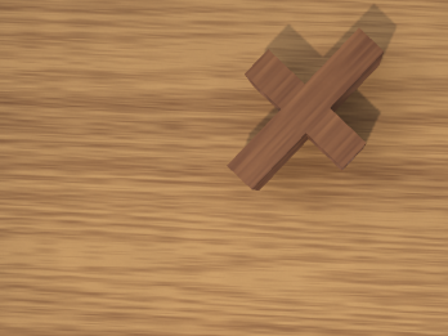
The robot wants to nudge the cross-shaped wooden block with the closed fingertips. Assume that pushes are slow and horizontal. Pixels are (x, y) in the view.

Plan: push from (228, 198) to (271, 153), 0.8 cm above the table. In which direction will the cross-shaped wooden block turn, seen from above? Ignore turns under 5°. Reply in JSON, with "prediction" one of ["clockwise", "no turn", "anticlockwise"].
{"prediction": "no turn"}
